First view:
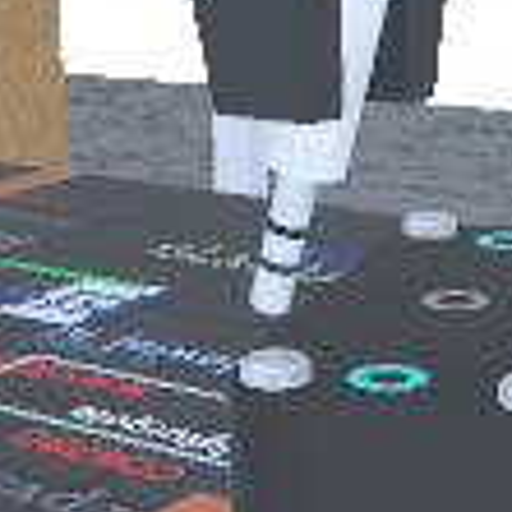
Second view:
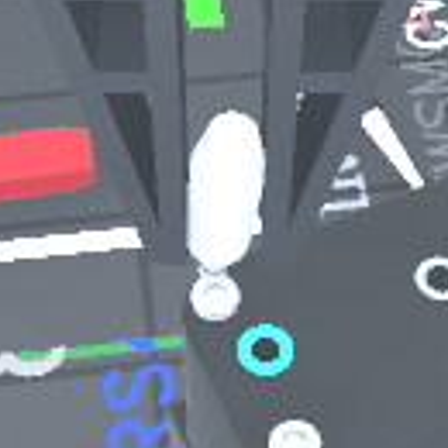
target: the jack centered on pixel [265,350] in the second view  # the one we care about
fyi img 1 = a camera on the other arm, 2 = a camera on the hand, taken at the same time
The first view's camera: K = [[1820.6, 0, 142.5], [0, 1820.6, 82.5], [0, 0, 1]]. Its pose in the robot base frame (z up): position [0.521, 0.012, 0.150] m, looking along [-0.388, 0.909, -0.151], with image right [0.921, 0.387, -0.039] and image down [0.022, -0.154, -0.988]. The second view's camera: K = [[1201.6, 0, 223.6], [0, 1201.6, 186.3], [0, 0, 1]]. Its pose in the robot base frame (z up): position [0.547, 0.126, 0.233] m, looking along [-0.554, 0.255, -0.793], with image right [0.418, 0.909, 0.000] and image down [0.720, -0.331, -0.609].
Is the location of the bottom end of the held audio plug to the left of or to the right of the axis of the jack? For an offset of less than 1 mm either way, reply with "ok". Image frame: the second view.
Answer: Left
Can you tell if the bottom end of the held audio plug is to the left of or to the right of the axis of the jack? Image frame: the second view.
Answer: Left
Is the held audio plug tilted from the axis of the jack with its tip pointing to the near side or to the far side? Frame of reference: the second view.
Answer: Far side
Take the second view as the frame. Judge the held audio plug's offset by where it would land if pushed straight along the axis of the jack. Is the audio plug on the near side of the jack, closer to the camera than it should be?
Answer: No
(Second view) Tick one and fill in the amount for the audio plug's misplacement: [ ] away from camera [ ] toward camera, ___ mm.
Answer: Away from camera, 8 mm
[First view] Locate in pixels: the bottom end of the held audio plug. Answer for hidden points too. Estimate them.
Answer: (268, 309)
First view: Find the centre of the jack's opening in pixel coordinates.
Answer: (387, 377)
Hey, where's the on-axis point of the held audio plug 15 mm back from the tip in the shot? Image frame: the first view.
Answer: (304, 154)
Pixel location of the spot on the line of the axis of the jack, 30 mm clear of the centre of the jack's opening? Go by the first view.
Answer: (381, 42)
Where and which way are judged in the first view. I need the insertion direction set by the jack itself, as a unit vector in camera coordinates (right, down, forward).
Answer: [0.04, 0.99, 0.15]
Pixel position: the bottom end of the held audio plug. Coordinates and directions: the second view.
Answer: (212, 271)
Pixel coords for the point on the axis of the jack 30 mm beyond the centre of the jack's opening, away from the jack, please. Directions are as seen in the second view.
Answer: (273, 210)
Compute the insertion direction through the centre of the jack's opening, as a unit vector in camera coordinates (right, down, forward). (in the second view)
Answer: [0.00, 0.61, 0.79]
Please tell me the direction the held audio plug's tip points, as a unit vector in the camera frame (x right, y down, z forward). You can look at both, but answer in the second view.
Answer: [-0.05, 0.37, 0.93]
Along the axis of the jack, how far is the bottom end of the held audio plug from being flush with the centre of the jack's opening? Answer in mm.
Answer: 6 mm
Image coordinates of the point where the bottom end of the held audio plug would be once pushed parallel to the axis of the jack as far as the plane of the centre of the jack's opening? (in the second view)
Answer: (212, 297)
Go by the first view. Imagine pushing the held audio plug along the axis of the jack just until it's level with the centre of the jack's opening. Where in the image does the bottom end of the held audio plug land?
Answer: (270, 378)
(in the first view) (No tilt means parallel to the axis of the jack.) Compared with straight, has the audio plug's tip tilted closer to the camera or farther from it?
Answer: Farther from the camera.
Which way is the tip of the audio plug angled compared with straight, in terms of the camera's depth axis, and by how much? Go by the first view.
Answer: Away from the camera, 9°
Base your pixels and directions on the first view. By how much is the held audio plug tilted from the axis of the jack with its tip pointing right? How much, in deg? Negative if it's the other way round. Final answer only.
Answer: -14
